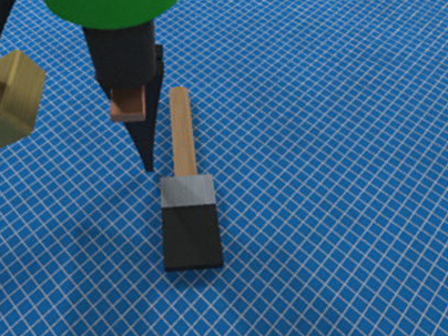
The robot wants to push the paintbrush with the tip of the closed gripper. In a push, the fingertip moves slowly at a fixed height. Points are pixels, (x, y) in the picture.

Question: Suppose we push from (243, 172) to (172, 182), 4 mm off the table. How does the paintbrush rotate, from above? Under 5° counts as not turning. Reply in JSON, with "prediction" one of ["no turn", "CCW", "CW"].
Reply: {"prediction": "no turn"}
